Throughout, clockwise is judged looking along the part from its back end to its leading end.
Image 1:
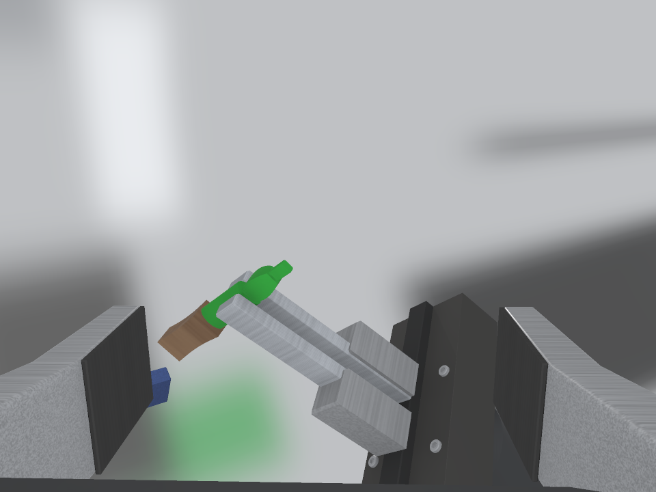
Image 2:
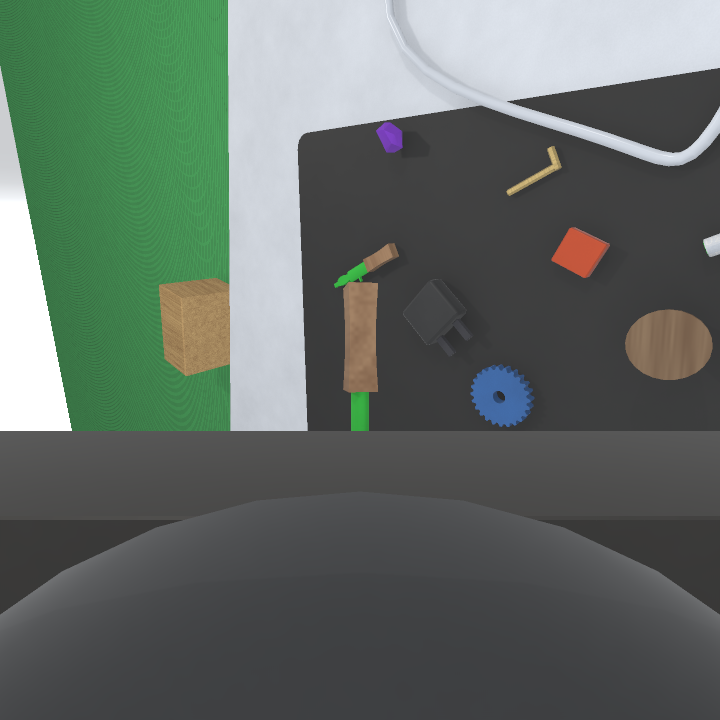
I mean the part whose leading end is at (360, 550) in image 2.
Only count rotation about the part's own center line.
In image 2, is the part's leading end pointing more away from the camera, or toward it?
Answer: Away
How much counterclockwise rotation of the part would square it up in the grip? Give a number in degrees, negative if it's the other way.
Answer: -10
